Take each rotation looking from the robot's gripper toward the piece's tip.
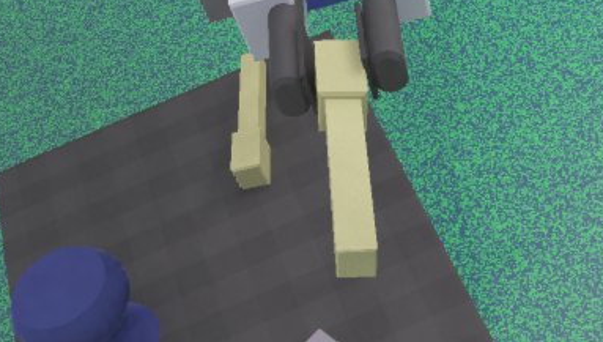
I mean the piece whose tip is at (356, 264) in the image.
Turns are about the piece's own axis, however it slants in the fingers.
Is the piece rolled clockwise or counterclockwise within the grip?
Counterclockwise
